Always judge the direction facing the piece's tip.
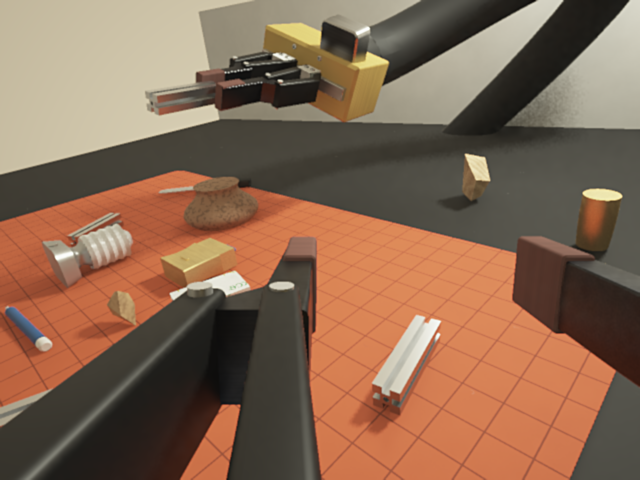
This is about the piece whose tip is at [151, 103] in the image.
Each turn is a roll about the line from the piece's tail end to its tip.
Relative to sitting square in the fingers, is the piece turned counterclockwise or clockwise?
counterclockwise
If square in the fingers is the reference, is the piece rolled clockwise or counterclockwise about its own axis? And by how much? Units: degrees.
counterclockwise, 8 deg
